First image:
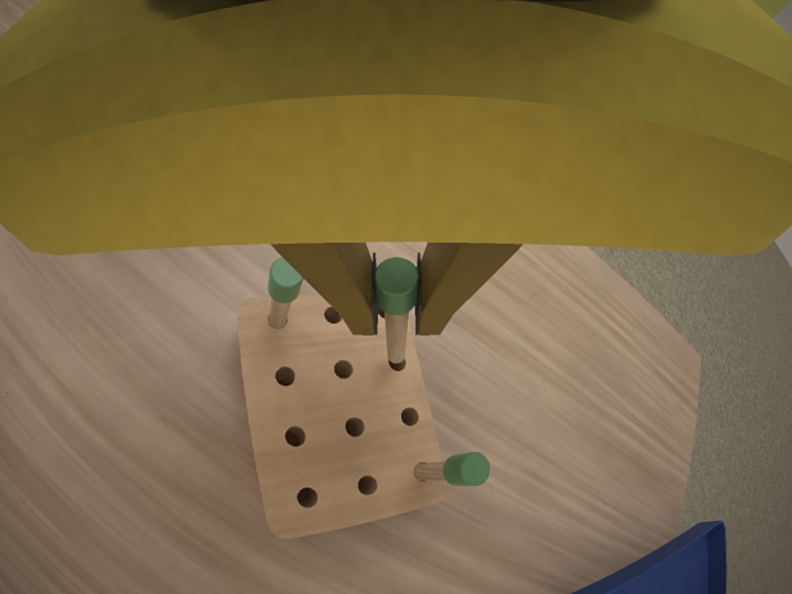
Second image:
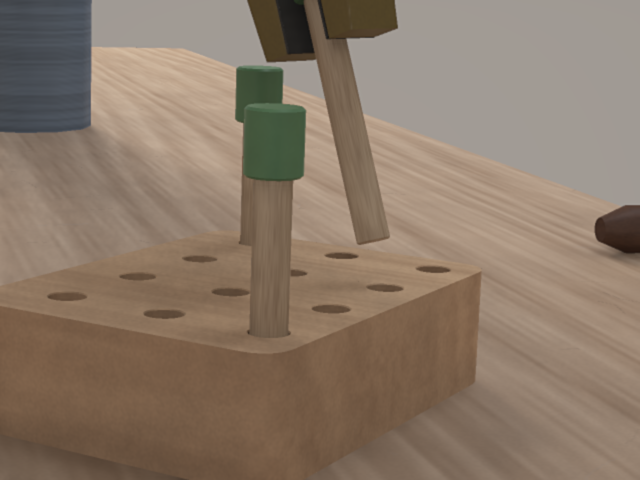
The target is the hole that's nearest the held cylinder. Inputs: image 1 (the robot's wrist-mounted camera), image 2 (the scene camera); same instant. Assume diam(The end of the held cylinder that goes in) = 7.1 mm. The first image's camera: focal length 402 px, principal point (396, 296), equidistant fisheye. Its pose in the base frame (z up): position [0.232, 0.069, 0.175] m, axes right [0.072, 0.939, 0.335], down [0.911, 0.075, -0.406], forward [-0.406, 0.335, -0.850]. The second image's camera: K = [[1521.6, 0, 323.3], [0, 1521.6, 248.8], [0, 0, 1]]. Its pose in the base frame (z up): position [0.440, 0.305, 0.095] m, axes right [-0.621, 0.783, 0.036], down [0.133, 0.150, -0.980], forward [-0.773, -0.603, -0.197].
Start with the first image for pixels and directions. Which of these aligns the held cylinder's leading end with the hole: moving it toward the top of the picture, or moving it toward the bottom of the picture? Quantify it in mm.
0 mm

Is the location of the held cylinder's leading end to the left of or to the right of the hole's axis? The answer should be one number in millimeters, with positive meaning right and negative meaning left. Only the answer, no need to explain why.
-4

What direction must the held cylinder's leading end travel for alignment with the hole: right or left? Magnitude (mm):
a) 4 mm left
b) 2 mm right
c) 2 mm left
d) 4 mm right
d

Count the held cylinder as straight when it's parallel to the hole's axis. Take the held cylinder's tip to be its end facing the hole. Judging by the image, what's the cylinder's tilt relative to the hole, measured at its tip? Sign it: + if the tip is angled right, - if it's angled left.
20°

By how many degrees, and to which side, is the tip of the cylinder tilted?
20° to the right
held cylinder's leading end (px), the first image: (396, 354)
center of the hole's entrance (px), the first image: (397, 362)
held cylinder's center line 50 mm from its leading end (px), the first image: (396, 300)
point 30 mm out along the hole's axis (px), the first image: (426, 339)
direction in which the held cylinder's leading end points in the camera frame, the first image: [0.00, 0.43, 0.90]
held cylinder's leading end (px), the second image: (373, 241)
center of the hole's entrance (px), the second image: (385, 287)
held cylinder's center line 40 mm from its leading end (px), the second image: (332, 54)
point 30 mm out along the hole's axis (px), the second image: (391, 143)
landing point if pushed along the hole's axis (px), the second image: (372, 284)
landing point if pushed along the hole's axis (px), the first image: (388, 361)

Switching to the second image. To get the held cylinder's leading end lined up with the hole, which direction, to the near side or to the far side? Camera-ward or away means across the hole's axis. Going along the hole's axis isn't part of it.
near side
